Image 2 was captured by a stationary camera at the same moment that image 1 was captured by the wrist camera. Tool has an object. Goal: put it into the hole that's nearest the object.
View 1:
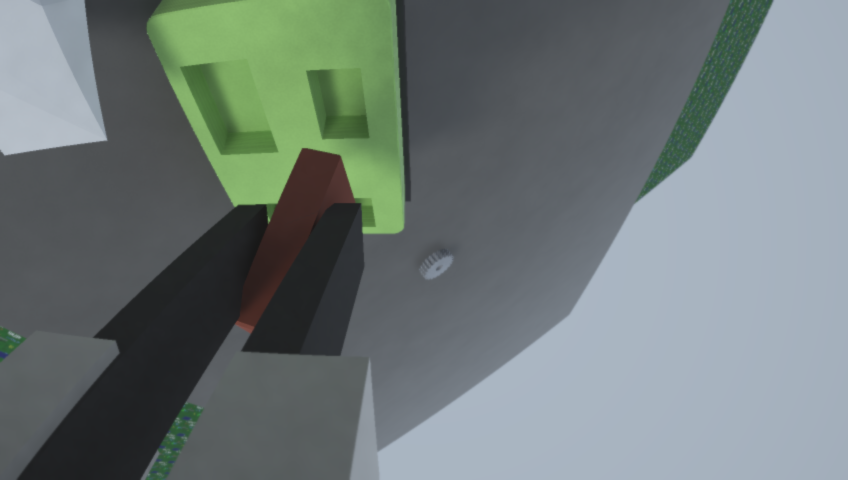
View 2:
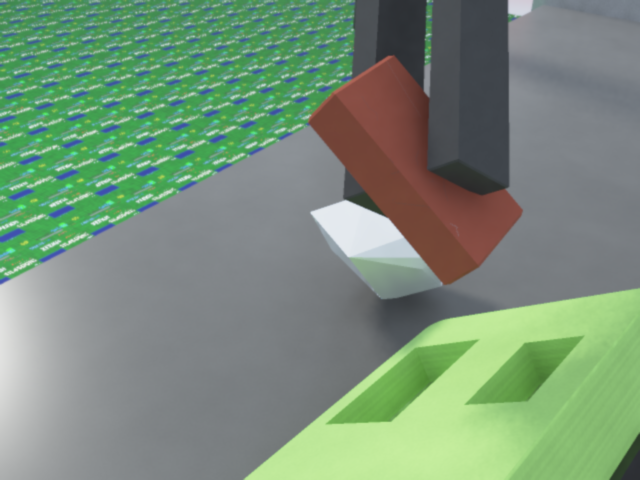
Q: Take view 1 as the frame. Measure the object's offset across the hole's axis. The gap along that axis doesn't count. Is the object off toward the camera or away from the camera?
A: toward the camera

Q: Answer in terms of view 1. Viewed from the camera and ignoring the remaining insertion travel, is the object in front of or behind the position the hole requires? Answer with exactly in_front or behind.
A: in_front

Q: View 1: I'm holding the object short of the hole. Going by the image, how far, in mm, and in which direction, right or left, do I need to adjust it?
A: 0.9 mm, left

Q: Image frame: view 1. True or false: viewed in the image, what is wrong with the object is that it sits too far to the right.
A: True

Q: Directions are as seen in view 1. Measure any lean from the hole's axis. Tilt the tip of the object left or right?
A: Left

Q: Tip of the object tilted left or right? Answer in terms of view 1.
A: Right

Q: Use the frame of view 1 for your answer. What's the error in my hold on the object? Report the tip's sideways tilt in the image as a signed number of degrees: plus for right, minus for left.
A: 13°

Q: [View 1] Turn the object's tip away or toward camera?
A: away
